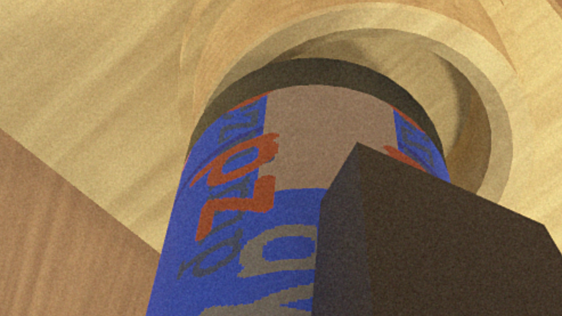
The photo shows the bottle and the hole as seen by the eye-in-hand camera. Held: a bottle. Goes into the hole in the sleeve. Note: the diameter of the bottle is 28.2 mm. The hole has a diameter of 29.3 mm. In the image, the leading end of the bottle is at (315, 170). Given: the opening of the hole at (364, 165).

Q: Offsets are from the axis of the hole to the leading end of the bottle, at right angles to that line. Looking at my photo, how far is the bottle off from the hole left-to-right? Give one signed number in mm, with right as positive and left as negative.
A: -5.4 mm
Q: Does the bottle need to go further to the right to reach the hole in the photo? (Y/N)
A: Y
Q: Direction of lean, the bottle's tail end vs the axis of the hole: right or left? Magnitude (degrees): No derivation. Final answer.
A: Left, 3 deg
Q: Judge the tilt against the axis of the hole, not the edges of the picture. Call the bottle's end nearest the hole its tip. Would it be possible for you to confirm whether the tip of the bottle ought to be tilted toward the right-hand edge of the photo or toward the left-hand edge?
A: It ought to be tilted toward the left-hand edge.
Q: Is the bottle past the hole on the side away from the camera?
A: No
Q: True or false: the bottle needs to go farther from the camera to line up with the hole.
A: True
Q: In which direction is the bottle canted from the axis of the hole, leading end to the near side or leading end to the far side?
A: Far side
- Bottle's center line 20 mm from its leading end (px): (313, 272)
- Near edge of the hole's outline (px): (348, 47)
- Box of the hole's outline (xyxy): [233, 46, 494, 268]
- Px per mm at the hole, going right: 9.0
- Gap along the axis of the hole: 1.4 mm
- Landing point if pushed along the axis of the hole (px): (314, 163)
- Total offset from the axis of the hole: 5.5 mm
